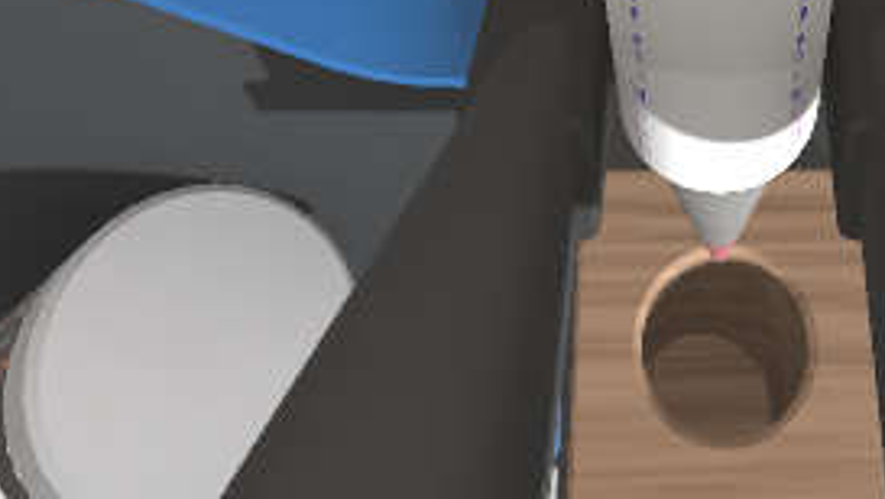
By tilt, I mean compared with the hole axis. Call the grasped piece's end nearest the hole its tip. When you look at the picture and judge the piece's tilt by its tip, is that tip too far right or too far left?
The tip is too far right.
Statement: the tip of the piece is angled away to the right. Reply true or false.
true
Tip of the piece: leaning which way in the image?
Right
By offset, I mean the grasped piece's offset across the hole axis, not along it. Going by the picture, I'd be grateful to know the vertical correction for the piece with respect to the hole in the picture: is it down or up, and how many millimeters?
Down, 8.0 mm
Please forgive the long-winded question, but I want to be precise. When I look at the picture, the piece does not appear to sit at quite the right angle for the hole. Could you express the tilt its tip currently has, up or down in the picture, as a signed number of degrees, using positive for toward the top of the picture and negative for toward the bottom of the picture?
-4.0°
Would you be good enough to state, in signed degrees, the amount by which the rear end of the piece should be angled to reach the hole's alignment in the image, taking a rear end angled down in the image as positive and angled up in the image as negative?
+4.0°
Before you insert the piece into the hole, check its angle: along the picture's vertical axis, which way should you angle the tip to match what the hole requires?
Up
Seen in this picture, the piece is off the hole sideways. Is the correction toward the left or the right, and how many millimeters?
Toward the right, 1.1 mm
